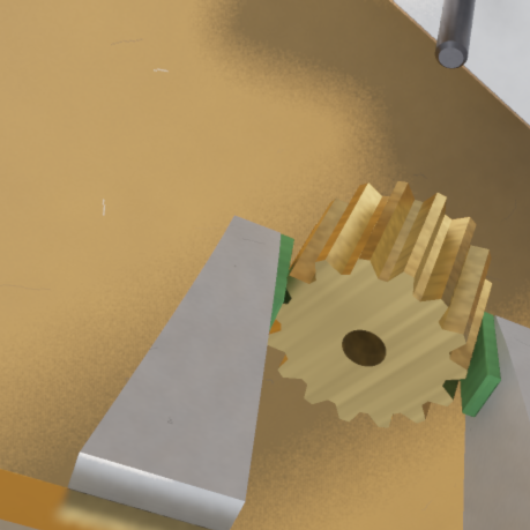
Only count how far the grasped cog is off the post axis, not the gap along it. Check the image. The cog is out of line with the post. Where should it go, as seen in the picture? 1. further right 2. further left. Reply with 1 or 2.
1
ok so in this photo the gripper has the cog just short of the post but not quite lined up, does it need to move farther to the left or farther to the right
farther to the right
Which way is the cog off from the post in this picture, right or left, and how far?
Left, 3.0 mm
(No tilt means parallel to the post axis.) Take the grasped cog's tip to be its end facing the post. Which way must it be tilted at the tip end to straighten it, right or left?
left
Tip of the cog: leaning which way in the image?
Right
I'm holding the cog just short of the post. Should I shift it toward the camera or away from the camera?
I should shift it toward the camera.
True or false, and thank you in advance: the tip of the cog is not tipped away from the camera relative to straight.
False
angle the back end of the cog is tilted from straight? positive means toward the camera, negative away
+17°
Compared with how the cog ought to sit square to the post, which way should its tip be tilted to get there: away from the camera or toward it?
Toward it
